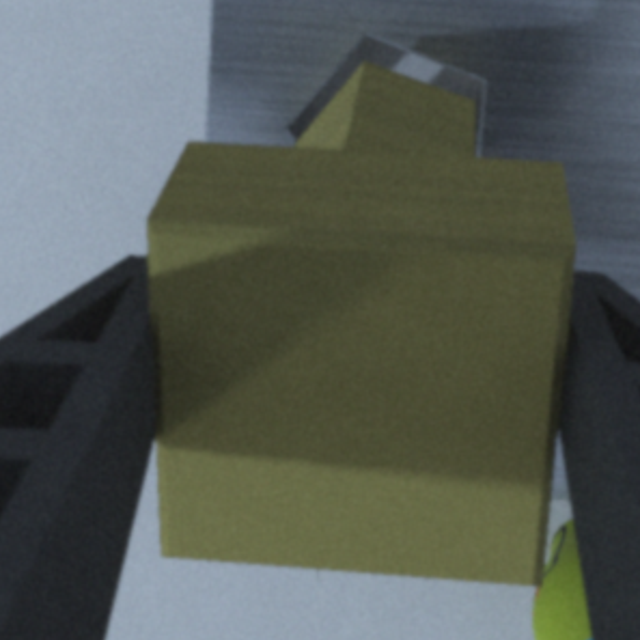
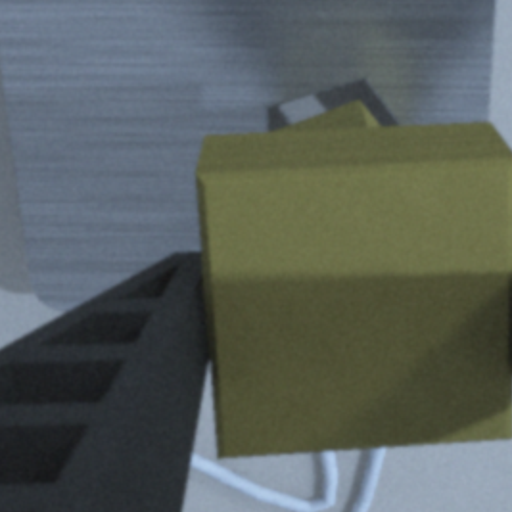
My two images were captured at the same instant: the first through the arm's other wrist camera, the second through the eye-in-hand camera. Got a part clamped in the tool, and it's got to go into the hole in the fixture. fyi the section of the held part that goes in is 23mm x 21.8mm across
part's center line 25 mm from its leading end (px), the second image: [346, 224]
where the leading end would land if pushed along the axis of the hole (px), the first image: [392, 134]
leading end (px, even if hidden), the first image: [393, 145]
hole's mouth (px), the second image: [337, 156]
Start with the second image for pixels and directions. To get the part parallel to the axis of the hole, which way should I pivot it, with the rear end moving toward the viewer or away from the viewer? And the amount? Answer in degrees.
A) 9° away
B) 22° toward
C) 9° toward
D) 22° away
A
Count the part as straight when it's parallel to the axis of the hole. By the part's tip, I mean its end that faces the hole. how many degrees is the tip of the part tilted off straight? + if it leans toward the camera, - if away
-9°
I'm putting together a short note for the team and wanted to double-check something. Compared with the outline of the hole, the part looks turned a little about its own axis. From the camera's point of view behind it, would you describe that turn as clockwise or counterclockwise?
Counterclockwise
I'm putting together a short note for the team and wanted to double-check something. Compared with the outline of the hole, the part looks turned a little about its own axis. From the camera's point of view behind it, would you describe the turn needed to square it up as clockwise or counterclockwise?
Clockwise
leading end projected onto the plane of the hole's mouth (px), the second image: [337, 157]
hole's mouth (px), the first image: [392, 137]
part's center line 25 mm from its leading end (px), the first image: [378, 243]
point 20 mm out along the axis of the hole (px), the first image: [393, 186]
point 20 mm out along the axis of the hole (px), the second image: [336, 214]
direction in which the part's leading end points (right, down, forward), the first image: [0.08, -0.35, 0.93]
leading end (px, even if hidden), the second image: [336, 170]
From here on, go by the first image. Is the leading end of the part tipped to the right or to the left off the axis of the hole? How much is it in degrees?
4° right
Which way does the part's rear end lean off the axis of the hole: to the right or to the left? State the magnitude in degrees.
4° left
